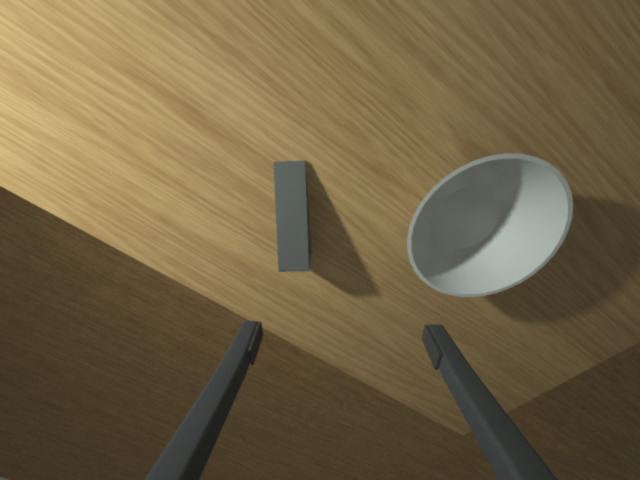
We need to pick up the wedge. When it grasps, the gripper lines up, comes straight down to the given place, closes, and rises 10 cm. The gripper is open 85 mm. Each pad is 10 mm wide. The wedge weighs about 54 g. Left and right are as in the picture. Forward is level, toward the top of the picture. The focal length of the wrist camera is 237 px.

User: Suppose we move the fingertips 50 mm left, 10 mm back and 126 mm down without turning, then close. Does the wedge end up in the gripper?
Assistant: Yes.

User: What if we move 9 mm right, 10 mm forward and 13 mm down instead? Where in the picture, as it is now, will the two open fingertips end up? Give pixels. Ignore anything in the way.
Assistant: (282, 297) and (434, 299)

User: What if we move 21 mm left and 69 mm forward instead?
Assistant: (197, 204) and (401, 203)
